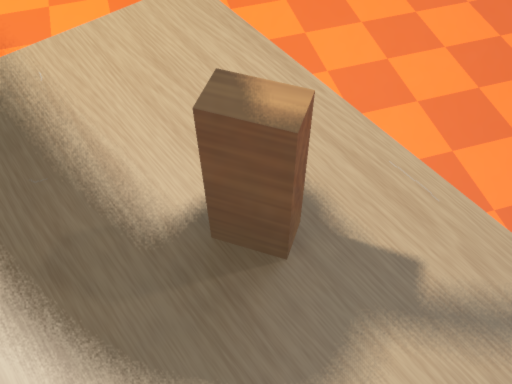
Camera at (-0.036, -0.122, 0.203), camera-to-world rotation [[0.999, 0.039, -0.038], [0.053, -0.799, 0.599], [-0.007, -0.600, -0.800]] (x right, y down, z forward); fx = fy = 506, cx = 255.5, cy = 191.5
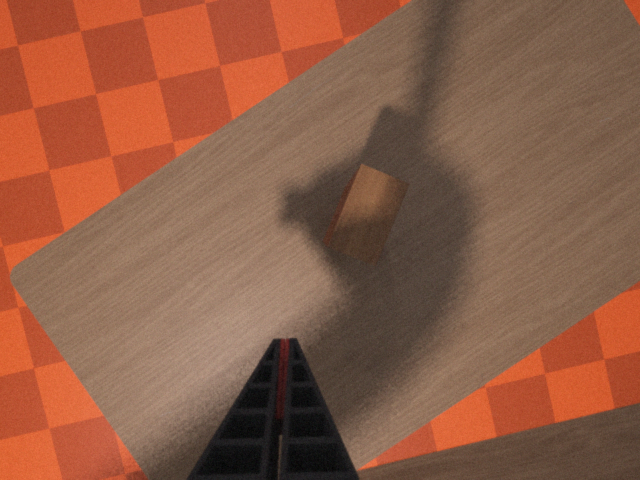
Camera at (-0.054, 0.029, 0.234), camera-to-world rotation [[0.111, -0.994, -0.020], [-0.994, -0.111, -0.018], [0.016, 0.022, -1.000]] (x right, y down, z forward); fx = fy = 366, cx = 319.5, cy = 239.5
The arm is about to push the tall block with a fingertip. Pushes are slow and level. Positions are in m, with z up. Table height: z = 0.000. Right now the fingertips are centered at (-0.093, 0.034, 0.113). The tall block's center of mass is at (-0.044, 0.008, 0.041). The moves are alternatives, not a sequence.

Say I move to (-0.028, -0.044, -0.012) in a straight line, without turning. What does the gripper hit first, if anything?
The tall block

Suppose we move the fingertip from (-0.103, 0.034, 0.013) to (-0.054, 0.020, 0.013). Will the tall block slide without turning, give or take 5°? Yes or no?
No

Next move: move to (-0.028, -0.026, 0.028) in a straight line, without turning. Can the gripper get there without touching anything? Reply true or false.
false

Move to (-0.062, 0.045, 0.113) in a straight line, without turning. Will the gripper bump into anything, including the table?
No
